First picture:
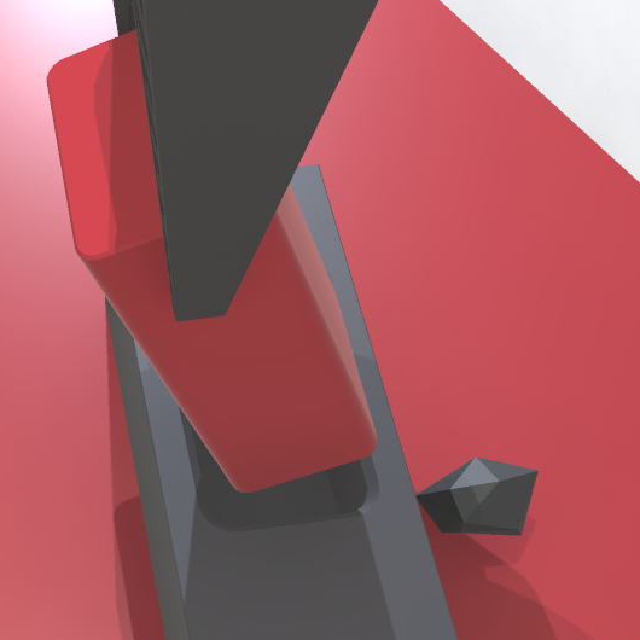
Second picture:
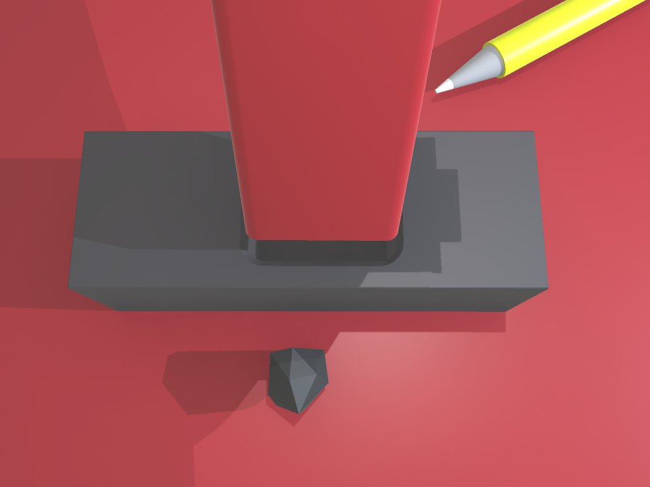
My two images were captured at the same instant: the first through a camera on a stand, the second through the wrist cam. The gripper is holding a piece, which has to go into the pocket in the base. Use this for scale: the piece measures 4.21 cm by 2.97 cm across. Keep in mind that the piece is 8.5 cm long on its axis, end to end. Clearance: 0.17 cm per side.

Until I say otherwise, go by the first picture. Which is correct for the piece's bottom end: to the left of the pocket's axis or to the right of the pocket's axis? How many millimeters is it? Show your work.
Tip at (284, 387), pocket at (271, 419)
Gap along the axis ≈ 12.1 mm
Pushed straight in, it lands at (278, 418)
Its miss has a component of 7.3 px to the right
Scale that way ≈ 4.82 px/mm
Offset = 7.3 / 4.82 = 1.5 mm
Answer: right, 1.5 mm

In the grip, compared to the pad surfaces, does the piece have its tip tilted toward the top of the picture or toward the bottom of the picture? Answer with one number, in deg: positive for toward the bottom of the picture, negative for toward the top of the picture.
1

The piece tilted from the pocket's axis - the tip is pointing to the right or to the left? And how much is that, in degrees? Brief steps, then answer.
Tip at (284, 387)
50 mm back along its center line: (213, 250)
If it were straight, that would be at (314, 230)
The difference has a component of 96.5 px to the left
At about 5.84 px/mm, that's 96.5 / 5.84 = 16.5 mm
Its top leans asin(16.5 / 50) = 19° that way, so its tip points to the right
Answer: right, 19 degrees

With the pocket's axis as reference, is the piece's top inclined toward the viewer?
yes
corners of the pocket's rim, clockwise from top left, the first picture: (174, 340), (324, 321), (375, 505), (213, 526)
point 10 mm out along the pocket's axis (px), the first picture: (275, 394)
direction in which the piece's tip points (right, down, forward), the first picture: [0.37, 0.45, 0.81]
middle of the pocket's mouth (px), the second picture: (321, 207)
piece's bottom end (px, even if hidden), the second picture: (321, 199)
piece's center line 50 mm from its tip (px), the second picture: (324, 56)
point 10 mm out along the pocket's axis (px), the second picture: (321, 196)
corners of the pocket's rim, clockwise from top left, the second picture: (249, 157), (394, 156), (397, 259), (245, 259)
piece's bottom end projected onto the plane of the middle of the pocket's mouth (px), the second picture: (322, 212)

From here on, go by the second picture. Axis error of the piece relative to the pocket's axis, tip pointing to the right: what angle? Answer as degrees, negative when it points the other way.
-1

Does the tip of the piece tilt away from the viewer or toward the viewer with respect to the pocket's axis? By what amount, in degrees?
toward, 20 degrees
